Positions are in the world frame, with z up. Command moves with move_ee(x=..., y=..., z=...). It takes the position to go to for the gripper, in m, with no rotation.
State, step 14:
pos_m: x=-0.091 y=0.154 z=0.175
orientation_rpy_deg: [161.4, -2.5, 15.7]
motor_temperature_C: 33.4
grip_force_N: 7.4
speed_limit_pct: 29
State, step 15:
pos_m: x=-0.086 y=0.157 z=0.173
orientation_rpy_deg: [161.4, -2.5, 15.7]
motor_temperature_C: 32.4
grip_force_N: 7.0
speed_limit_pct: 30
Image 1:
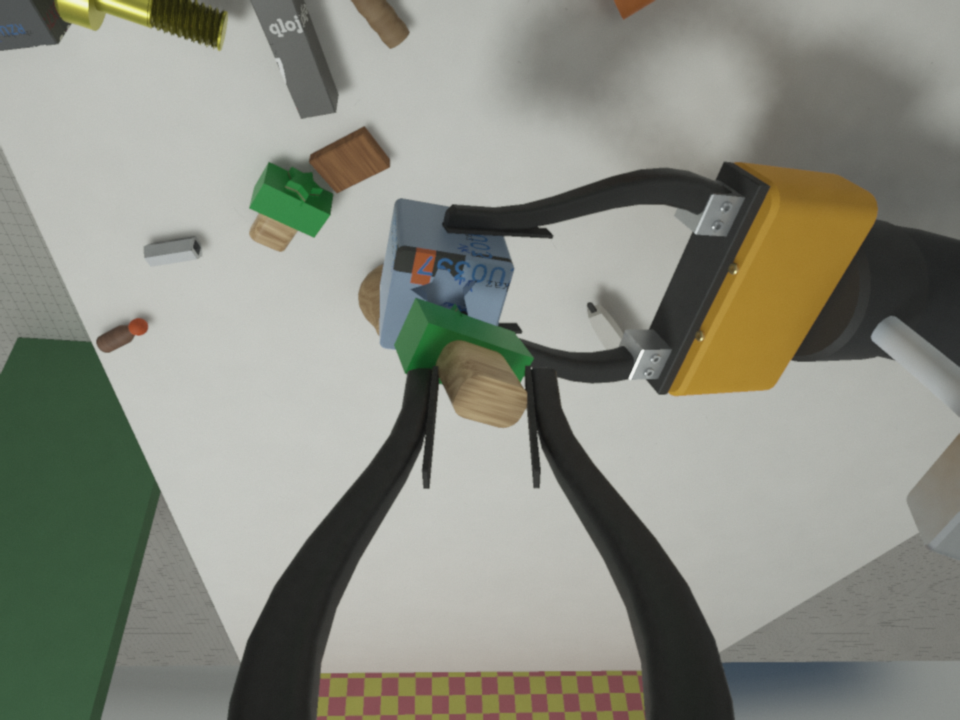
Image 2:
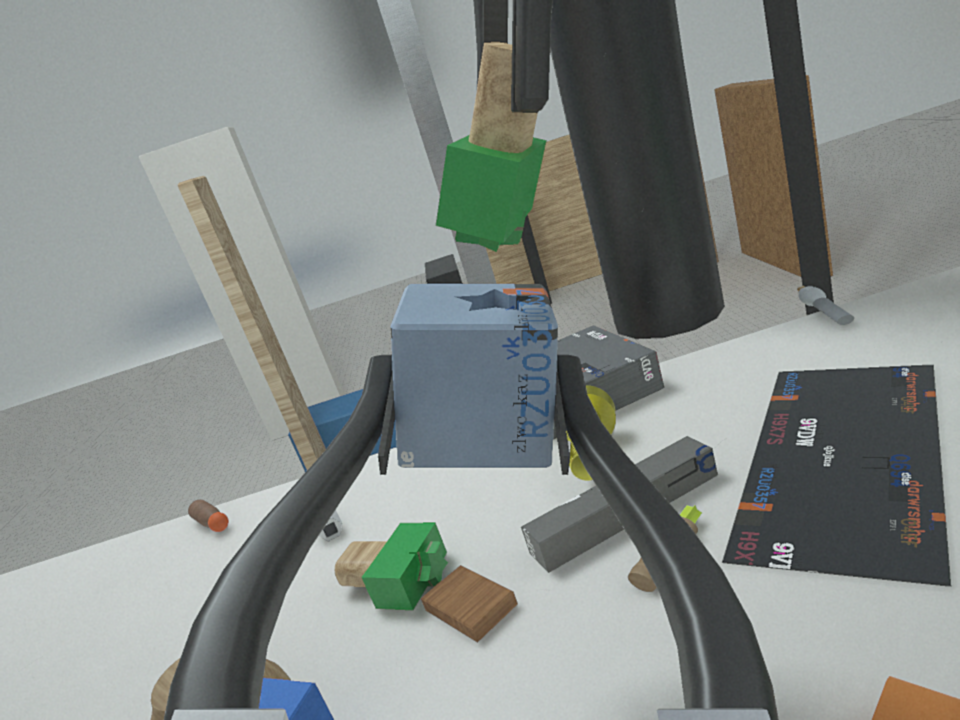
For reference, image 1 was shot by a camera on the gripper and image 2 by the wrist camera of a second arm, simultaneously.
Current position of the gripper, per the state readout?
x=-0.086 y=0.157 z=0.173

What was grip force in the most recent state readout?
7.0 N

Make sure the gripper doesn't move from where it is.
move_ee(x=-0.086, y=0.157, z=0.173)

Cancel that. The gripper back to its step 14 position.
move_ee(x=-0.091, y=0.154, z=0.175)
